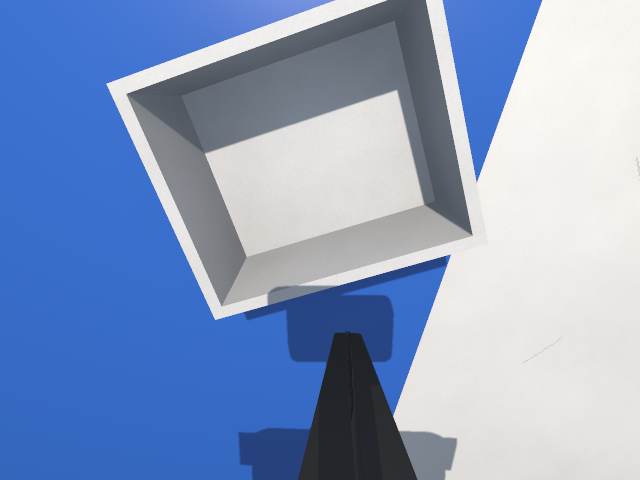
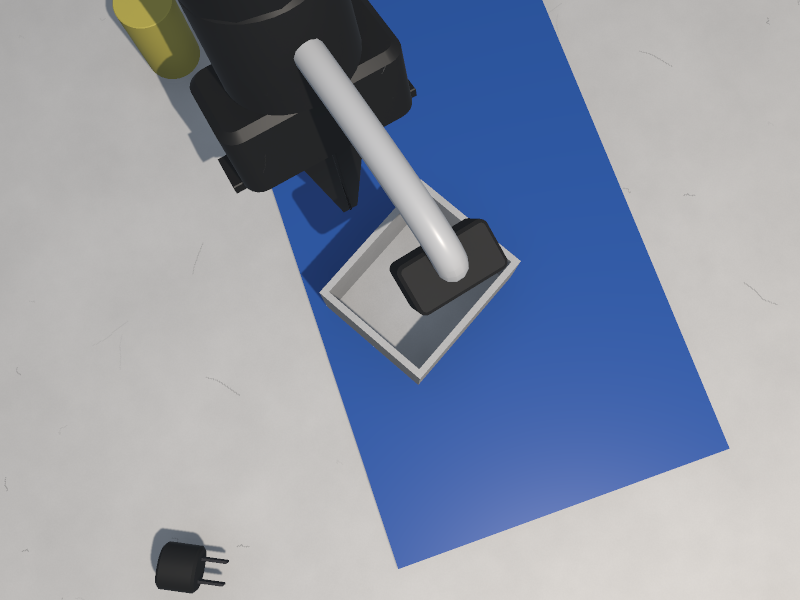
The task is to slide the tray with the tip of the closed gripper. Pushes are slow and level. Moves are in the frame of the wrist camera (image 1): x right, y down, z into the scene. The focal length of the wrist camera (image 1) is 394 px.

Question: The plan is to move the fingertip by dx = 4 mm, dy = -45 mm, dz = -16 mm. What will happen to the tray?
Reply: It slides, and turns counterclockwise by about 10° (seen from above).
